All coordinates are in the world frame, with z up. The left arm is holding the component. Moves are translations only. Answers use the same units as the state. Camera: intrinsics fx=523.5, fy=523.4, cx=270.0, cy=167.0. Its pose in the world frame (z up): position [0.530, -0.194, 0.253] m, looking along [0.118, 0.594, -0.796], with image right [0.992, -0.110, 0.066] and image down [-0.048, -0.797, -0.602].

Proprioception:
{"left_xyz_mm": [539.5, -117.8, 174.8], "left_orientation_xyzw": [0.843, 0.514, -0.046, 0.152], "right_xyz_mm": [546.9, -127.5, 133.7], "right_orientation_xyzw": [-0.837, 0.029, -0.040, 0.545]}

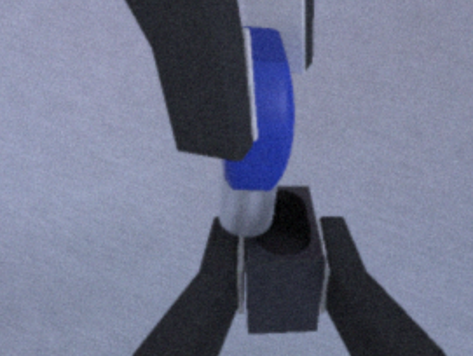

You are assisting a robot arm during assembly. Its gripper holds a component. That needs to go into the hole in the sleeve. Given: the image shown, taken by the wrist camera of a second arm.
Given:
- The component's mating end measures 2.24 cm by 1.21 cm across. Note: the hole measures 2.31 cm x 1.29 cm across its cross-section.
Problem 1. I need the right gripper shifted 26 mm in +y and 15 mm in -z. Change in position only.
[0.0, 26.0, -15.0]
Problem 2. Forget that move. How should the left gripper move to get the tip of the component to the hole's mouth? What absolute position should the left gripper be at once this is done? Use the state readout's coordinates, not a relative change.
[548.0, -122.4, 174.9]
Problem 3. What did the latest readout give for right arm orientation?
[-0.837, 0.029, -0.040, 0.545]
